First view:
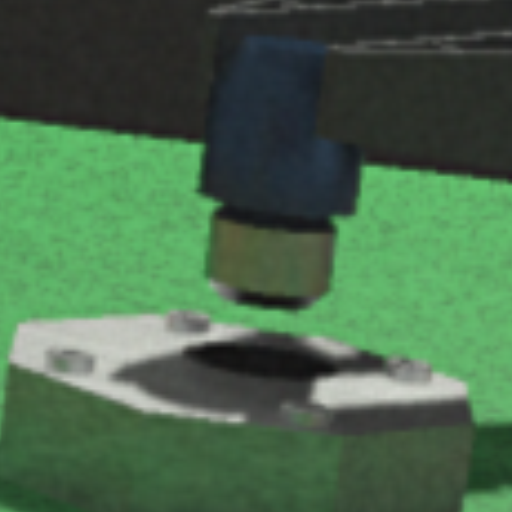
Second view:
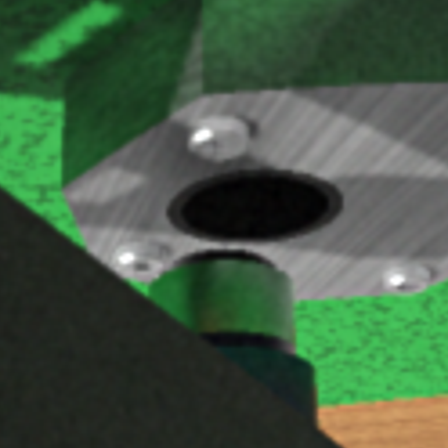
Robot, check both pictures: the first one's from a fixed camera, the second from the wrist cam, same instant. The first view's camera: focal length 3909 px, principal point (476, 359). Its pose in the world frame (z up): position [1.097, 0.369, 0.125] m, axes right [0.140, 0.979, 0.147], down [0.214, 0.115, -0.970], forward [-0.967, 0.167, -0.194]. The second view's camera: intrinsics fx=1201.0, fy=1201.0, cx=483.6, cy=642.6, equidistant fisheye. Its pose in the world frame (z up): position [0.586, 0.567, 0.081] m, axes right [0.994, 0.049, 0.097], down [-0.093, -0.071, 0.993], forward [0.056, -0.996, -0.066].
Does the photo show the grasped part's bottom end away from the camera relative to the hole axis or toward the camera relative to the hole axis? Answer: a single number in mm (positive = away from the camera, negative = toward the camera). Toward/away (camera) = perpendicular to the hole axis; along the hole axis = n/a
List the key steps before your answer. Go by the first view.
The first view: leading end at (264, 301), hole at (261, 361)
The second view: leading end at (220, 268), hole at (255, 208)
Let g be the gap along the axis, d the offset away from the first view's camera, and s the offset to the right in the first view
s ≈ -0.7 mm
In the first view it looks 8.2 mm out along the axis: 0.98 g + 0.2 d = 8.2
In the second view it looks -4.7 mm across the axis (right is positive): -1.0 d = -4.7
Solving: g = 7.4 mm, d = 4.7 mm
Answer: 4.7
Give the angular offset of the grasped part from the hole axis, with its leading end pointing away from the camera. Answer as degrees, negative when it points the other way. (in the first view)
-1
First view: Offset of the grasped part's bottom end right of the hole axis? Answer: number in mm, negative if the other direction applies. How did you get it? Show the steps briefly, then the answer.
Leading end at (264, 301), hole at (261, 361)
Gap along the axis ≈ 7.4 mm
Pushed straight in, it lands at (257, 353)
Its miss has a component of 4.9 px left
Scale that way ≈ 7.21 px/mm
Offset = 4.9 / 7.21 = 0.7 mm
Answer: -0.7
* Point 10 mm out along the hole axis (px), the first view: (271, 290)
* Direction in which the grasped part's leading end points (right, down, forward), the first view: [-0.14, 0.97, 0.18]
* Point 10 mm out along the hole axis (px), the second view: (258, 282)
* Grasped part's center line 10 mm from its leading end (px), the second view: (221, 344)
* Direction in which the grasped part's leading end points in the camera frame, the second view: [-0.08, -1.00, 0.06]
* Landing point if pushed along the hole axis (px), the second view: (218, 213)
